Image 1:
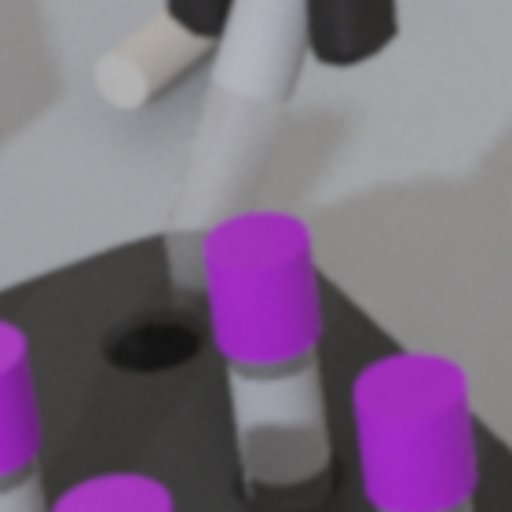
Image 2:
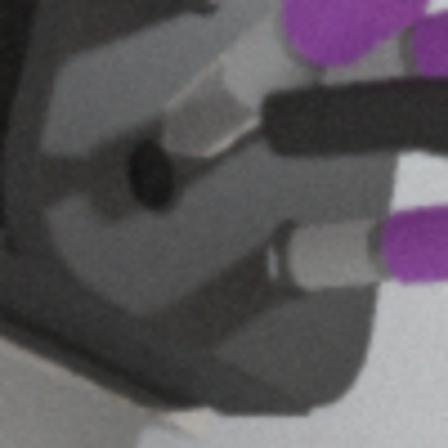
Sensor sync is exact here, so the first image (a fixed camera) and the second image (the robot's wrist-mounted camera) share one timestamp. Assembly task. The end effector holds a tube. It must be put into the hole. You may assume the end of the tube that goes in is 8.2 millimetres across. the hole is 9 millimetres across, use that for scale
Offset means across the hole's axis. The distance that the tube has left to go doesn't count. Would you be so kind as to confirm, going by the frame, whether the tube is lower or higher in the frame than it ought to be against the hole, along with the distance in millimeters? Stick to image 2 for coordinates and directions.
Higher, 3.3 mm
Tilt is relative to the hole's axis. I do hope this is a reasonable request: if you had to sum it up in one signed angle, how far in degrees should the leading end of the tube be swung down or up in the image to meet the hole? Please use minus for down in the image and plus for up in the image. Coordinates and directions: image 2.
+12°
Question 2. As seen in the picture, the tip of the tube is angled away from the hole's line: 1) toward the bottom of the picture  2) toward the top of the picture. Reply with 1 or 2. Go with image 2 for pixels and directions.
1
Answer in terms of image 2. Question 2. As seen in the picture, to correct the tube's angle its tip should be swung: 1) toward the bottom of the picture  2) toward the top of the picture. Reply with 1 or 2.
2
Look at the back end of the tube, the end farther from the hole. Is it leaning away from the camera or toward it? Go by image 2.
Toward it
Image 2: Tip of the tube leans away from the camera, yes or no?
Yes
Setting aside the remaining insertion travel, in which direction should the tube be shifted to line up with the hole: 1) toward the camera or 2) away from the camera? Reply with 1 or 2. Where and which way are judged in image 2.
2
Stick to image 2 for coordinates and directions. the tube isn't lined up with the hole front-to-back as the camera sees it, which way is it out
forward, toward the camera
